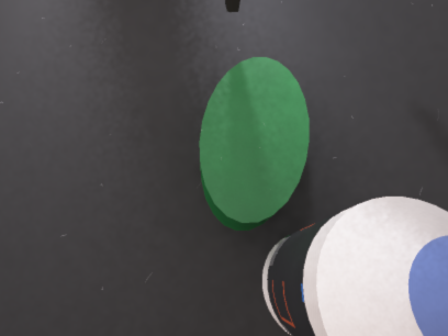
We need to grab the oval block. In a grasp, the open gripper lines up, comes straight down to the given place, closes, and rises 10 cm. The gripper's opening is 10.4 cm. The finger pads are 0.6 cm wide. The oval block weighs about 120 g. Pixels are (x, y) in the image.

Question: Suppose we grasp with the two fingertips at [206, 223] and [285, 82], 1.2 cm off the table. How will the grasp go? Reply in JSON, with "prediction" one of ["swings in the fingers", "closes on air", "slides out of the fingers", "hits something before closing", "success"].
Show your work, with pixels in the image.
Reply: Way in: clear.
The fingers overlap it by 1.9 cm from their tips.
Width at the pads: 9.3 cm
Once gripped, the pads press on it about 15° from head-on.
Weight: about 120 g
Center of mass: [251, 140], 0.2 cm horizontally from the middle of where it's gripped
The pads can hold that.
Answer: {"prediction": "success"}
